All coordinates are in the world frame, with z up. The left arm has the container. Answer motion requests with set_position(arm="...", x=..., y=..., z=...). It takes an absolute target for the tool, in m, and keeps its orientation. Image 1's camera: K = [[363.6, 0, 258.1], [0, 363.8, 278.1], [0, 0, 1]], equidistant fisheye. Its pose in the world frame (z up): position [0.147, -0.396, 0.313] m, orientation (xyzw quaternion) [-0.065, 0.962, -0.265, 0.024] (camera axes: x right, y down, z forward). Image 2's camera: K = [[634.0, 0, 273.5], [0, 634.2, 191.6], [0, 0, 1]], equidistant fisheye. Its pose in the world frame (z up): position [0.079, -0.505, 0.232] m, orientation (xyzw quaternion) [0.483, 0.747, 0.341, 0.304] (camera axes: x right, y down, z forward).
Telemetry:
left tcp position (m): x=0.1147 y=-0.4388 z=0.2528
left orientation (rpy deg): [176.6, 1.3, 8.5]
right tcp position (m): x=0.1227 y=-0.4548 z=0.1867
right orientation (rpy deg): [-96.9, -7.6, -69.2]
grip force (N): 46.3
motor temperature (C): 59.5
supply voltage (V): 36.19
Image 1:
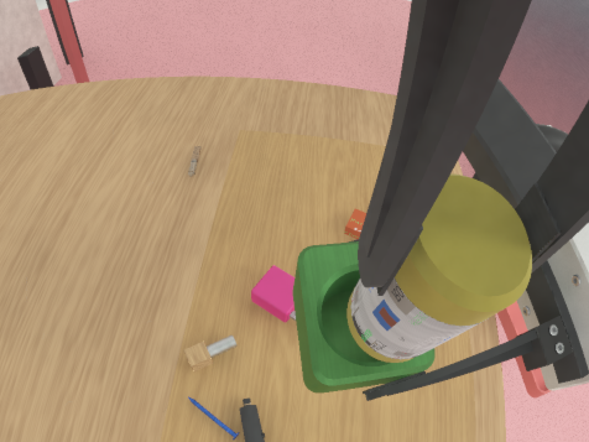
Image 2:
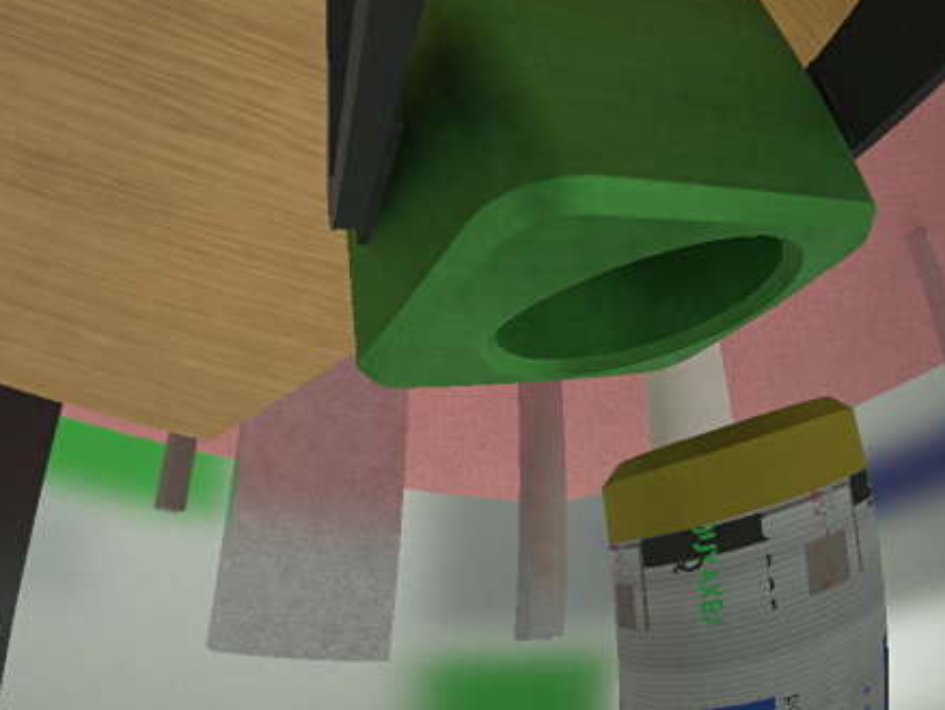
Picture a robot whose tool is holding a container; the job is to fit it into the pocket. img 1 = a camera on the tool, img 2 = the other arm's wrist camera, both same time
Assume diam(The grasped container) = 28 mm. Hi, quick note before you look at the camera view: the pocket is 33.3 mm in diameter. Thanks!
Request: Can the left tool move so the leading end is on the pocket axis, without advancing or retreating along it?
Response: set_position(arm="left", x=0.1177, y=-0.4443, z=0.2536)
